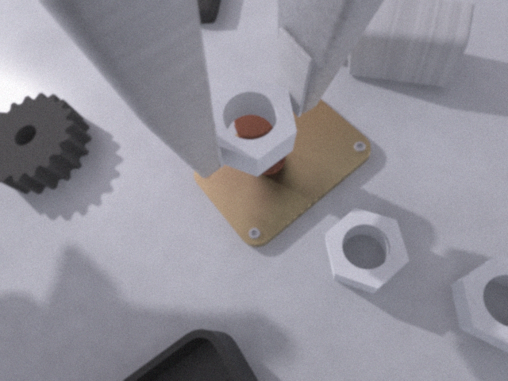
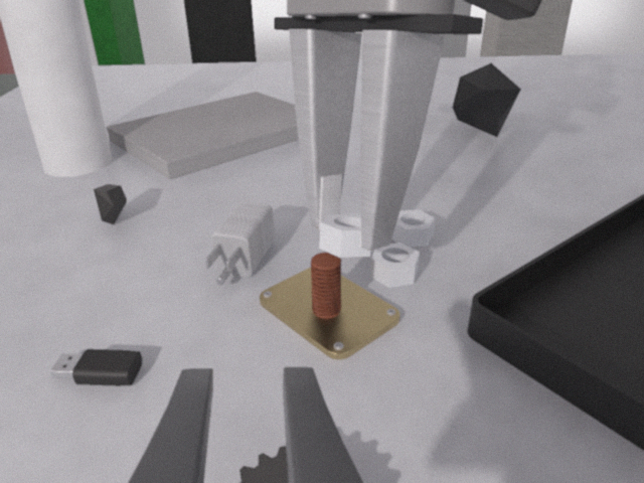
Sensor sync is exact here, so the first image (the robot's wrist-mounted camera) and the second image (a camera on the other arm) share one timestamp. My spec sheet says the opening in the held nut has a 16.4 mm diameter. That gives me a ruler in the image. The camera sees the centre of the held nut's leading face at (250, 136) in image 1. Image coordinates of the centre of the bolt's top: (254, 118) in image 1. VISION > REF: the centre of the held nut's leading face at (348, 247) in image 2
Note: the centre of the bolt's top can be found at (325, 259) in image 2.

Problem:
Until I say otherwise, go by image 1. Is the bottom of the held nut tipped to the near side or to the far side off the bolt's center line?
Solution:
Far side
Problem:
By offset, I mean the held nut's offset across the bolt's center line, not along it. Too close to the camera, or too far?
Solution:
Too close.
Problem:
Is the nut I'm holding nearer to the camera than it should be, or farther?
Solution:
It's nearer than it should be.
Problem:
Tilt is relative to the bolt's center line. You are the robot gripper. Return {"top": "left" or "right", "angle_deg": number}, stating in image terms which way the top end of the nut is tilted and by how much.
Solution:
{"top": "right", "angle_deg": 8.9}
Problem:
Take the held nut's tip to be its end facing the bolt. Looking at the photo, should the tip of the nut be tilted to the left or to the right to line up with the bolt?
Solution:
To the right.
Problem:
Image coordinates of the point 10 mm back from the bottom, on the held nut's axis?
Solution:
(250, 121)
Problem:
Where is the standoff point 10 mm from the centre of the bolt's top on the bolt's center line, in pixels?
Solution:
(248, 101)
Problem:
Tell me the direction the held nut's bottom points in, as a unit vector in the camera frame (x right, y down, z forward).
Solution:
[0.01, 0.32, 0.95]
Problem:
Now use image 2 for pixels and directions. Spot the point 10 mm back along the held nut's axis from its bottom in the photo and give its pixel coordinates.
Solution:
(349, 228)
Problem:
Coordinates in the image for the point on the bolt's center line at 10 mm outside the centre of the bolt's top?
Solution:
(325, 242)
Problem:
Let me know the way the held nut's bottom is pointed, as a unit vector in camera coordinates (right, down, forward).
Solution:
[-0.05, 0.94, 0.34]
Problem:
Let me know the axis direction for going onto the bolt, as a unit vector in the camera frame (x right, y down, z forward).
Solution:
[0.02, 0.86, 0.51]
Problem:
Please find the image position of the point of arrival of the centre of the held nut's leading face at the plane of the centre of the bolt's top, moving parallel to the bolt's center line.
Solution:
(348, 258)
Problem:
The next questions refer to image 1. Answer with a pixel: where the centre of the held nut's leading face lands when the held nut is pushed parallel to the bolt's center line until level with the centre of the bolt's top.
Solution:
(254, 145)
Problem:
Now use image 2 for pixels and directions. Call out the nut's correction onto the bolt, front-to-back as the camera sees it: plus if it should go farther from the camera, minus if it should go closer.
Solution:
-1.0 mm
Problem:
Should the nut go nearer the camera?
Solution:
Yes
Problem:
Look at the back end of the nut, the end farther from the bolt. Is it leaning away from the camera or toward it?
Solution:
Away
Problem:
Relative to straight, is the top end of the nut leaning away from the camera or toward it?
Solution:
It leans 11.0 degrees away from the camera.
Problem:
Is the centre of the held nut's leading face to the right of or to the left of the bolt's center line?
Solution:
Right
